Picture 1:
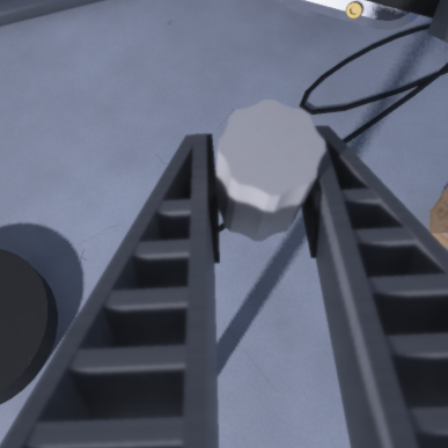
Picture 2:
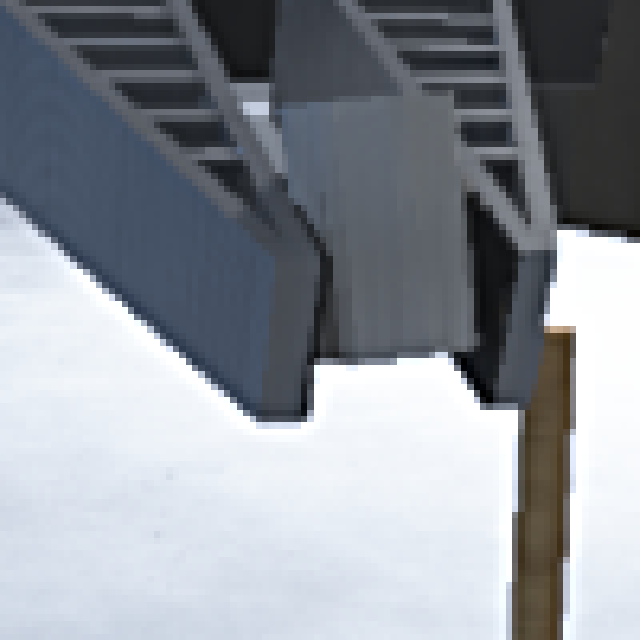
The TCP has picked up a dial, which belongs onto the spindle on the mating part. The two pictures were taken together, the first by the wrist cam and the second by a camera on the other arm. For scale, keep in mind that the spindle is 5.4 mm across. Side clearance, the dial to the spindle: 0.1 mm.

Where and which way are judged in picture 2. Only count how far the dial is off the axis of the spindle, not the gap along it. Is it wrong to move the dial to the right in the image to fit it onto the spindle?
No

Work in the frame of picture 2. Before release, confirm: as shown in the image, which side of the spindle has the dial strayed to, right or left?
Left

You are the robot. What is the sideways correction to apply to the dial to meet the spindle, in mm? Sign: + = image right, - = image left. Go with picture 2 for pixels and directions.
+14 mm

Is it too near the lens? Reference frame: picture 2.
Yes

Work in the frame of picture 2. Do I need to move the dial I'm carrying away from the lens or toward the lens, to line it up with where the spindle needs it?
I need to move it away from the lens.

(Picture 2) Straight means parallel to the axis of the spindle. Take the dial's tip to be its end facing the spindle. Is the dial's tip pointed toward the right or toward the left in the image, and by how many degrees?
Toward the right, 7°

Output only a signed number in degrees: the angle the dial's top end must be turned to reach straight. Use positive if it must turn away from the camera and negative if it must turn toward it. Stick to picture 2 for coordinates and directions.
-3
